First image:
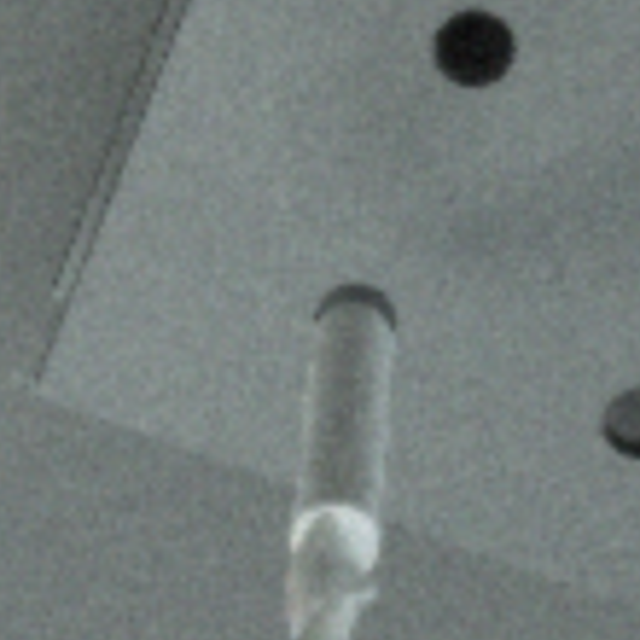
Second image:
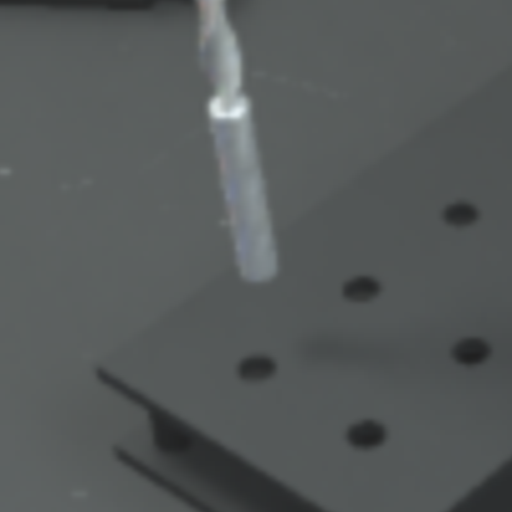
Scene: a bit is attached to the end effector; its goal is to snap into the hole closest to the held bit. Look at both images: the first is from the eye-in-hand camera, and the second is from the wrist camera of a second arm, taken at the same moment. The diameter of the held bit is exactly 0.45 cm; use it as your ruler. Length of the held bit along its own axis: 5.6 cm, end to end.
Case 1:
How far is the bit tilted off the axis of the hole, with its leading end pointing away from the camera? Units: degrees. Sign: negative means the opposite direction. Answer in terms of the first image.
0.0
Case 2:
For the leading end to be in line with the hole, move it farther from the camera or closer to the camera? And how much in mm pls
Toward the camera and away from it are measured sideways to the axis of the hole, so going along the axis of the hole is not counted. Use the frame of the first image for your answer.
farther, 4.6 mm
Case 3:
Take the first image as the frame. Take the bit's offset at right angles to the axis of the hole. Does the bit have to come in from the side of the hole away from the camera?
No
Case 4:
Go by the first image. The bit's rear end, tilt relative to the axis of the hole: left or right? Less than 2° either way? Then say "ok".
ok
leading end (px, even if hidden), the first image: [352, 335]
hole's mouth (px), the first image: [355, 319]
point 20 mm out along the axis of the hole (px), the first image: [350, 473]
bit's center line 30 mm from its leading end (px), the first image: [331, 593]
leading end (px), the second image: [259, 272]
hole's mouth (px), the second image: [256, 368]
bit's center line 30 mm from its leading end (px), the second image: [221, 68]
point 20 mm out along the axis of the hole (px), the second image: [235, 244]
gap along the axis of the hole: 11.8 mm
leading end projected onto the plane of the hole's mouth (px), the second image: [271, 344]
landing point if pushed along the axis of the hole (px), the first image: [355, 249]
